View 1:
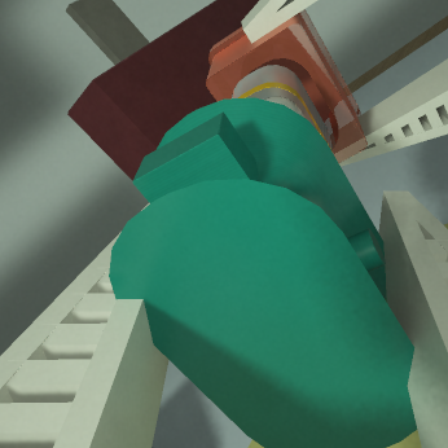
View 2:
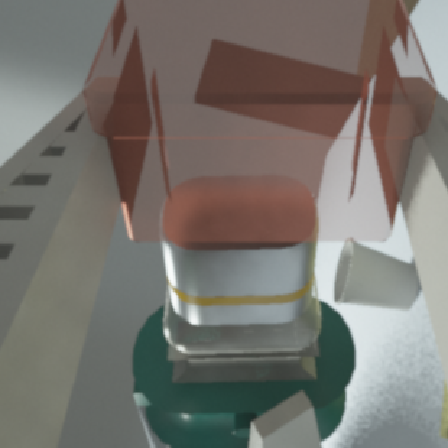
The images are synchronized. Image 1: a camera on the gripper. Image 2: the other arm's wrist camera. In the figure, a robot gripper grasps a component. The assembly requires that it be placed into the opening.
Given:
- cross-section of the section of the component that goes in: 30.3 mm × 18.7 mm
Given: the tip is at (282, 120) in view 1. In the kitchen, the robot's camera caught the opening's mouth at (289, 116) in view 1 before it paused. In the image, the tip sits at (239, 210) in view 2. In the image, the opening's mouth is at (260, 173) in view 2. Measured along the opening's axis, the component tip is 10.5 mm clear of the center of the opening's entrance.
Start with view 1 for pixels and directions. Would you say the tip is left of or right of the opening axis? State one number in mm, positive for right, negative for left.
-2.1
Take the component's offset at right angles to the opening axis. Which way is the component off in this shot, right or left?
It's off to the left.
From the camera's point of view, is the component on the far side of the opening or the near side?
The near side
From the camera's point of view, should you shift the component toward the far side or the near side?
The far side
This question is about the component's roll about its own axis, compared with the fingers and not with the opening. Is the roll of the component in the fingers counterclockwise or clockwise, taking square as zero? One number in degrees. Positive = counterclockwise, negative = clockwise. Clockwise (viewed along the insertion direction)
29
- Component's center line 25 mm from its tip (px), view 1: (283, 164)
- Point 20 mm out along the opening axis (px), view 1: (292, 146)
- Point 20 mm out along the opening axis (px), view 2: (260, 243)
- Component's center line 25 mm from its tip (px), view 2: (242, 284)
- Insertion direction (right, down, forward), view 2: [0.00, -0.78, -0.63]
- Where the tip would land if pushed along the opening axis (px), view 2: (238, 171)
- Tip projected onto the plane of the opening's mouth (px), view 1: (281, 105)
